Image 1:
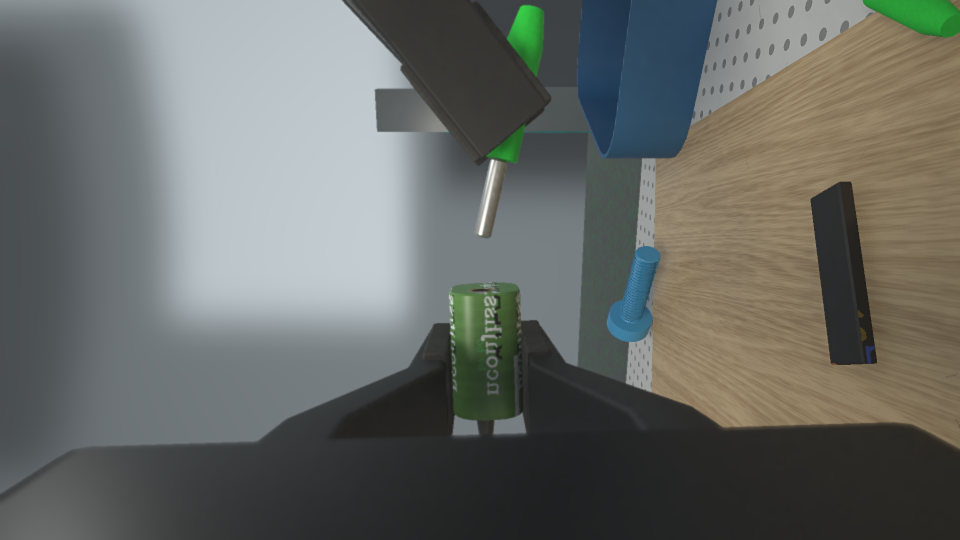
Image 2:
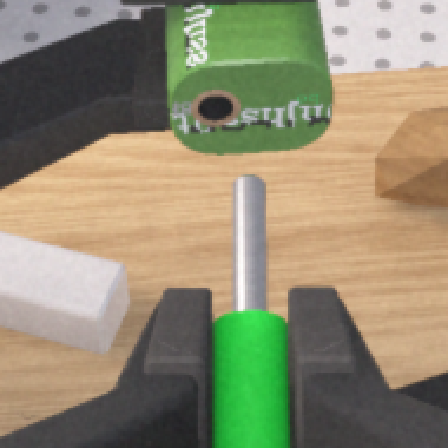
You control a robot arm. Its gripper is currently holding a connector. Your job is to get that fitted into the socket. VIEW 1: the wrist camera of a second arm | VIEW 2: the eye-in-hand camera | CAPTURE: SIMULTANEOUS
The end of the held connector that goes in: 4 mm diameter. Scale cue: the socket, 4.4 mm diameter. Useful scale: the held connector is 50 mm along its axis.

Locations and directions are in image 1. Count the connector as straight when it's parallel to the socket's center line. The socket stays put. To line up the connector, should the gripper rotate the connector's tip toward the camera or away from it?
Rotate the tip 4° toward the camera.
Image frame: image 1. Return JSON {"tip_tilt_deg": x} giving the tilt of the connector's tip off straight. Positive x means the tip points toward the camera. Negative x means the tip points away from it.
{"tip_tilt_deg": -4}
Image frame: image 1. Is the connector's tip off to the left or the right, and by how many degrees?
The left, 14°
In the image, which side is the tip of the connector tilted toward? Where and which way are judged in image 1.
Left
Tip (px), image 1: (482, 237)
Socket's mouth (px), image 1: (481, 290)
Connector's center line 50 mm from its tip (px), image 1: (532, 10)
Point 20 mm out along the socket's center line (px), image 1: (478, 201)
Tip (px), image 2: (249, 180)
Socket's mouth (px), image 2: (215, 108)
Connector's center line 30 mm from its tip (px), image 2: (251, 431)
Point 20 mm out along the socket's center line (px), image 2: (224, 231)
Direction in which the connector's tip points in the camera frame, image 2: [0.00, -0.87, 0.49]
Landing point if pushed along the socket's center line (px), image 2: (242, 109)
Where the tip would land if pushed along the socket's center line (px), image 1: (483, 288)
